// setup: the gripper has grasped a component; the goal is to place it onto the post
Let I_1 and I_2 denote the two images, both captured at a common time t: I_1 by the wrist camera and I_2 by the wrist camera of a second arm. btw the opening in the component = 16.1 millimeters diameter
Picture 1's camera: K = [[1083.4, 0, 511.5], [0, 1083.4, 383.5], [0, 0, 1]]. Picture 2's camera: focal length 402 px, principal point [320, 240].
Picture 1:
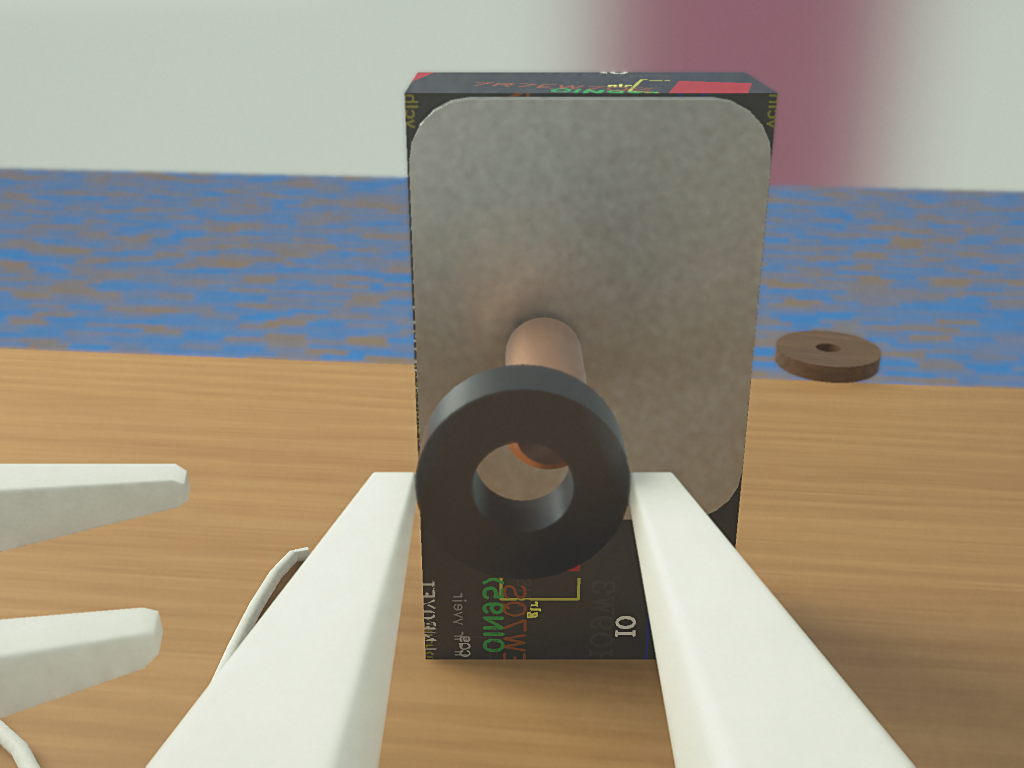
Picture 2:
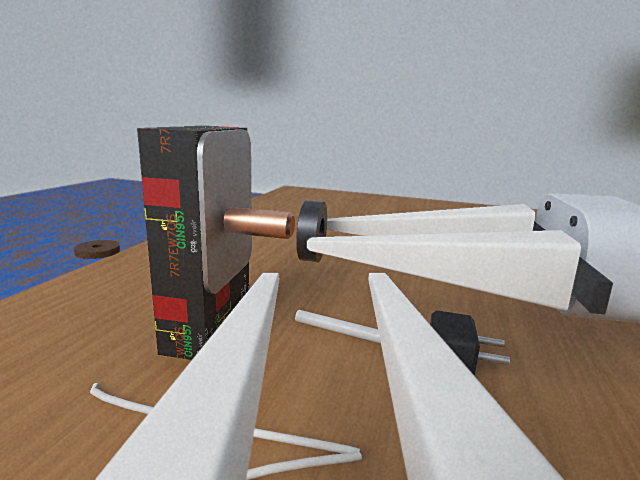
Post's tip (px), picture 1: [549, 434]
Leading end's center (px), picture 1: [522, 458]
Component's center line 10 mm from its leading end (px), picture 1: [522, 486]
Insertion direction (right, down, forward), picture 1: [0.00, -0.39, 0.92]
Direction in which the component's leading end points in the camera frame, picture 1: [0.00, -0.39, 0.92]
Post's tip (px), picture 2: [292, 225]
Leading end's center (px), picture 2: [303, 230]
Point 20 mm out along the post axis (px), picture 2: [326, 229]
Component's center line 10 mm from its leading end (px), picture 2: [321, 231]
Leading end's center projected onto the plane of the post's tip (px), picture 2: [290, 229]
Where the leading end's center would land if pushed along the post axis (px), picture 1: [522, 437]
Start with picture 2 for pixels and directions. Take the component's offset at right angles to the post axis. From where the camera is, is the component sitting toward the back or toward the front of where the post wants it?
front
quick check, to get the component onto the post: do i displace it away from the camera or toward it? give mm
away from the camera, 4.4 mm
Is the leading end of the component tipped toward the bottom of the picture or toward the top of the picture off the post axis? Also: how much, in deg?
0°
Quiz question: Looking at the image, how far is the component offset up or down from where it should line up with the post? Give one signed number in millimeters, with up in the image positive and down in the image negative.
-1.9 mm
